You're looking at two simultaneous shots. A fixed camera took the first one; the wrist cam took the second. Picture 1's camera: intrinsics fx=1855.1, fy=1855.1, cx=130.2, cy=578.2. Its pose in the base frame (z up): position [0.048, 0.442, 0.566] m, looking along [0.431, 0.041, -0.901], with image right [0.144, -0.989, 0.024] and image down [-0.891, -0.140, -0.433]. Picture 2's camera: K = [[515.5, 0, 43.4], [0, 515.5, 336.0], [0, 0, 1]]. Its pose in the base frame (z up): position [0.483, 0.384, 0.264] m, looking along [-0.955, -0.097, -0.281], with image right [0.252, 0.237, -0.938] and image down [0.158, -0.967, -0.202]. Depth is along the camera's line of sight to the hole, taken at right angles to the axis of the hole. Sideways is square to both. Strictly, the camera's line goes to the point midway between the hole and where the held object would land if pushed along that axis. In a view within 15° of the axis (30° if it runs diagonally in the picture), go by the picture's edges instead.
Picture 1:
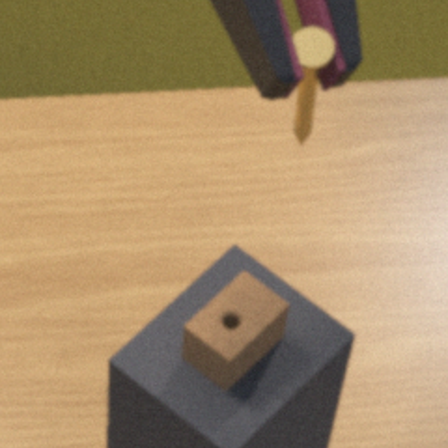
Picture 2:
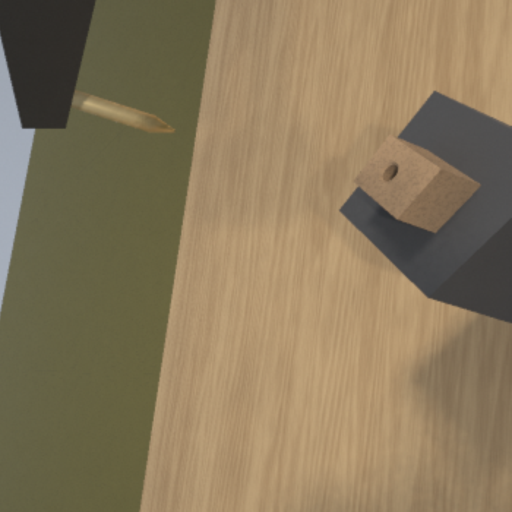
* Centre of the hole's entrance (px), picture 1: [231, 320]
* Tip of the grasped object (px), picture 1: [301, 144]
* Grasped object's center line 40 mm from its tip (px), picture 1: [310, 56]
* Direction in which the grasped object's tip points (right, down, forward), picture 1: [0.03, 0.27, 0.96]
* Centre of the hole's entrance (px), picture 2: [388, 172]
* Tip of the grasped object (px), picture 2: [174, 131]
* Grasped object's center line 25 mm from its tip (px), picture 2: [89, 103]
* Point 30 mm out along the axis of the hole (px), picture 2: [314, 143]
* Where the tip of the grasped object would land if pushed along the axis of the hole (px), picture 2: [384, 206]
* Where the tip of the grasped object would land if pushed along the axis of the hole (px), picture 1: [272, 319]
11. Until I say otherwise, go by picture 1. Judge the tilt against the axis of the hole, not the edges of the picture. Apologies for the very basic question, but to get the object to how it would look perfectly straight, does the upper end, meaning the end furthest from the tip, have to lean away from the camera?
Yes
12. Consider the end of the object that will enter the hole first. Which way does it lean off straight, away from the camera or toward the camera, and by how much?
Away from the camera, 10°
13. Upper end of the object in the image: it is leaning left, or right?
left
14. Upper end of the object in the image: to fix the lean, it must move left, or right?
right
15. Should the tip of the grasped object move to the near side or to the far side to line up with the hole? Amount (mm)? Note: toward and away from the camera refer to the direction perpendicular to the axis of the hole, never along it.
Near side, 2 mm
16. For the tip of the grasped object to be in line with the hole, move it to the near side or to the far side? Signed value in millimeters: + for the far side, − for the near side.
-2
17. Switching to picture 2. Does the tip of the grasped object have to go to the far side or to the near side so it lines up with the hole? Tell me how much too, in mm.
Far side, 6 mm
